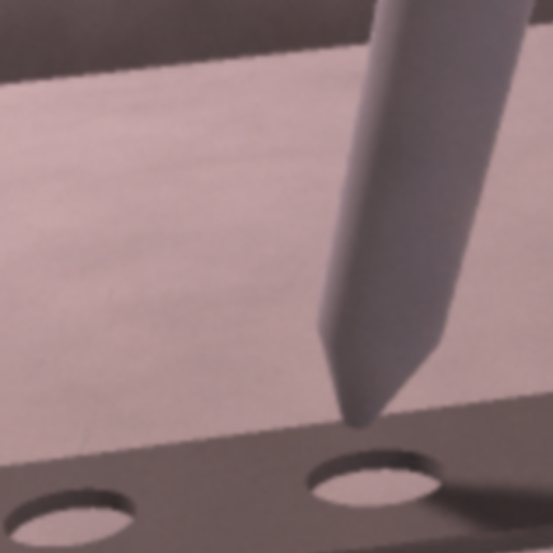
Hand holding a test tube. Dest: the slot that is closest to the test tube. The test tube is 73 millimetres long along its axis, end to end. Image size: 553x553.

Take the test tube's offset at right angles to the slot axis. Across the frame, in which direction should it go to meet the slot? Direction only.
right

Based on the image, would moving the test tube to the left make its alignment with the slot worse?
Yes

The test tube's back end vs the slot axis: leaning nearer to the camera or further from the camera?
Nearer

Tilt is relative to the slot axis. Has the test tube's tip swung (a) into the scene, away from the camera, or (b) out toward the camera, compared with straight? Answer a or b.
a

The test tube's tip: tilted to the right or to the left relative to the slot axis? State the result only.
Left

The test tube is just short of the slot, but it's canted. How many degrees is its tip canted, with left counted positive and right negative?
+12°
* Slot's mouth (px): [375, 476]
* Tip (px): [356, 420]
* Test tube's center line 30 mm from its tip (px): [436, 78]
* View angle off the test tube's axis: 55°
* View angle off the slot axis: 67°
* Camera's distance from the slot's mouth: 14.2 cm
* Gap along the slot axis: 5 mm
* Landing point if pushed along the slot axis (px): [357, 477]
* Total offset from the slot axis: 2 mm
